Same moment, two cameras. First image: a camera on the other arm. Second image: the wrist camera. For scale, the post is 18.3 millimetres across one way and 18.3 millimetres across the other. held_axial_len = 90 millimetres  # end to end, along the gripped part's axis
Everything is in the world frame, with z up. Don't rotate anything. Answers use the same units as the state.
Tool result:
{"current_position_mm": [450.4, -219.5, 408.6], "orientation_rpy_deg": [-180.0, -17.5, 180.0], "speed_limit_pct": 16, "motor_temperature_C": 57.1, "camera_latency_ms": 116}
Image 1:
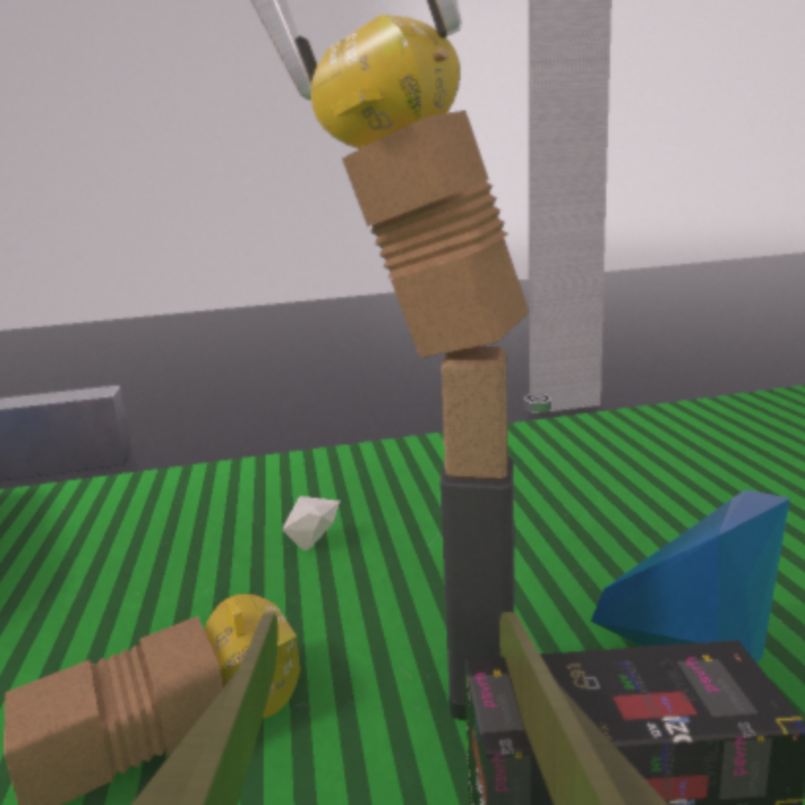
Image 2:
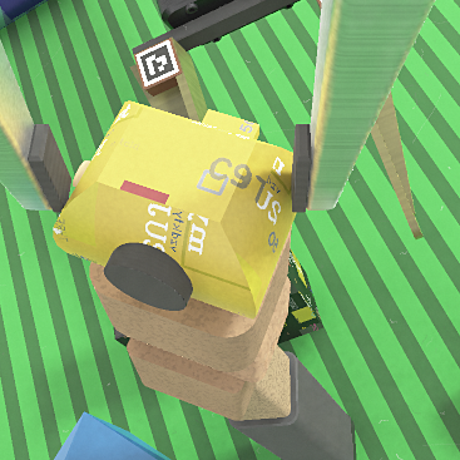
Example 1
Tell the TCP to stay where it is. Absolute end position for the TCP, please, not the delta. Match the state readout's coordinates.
[450.4, -219.5, 408.6]
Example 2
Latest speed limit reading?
16%
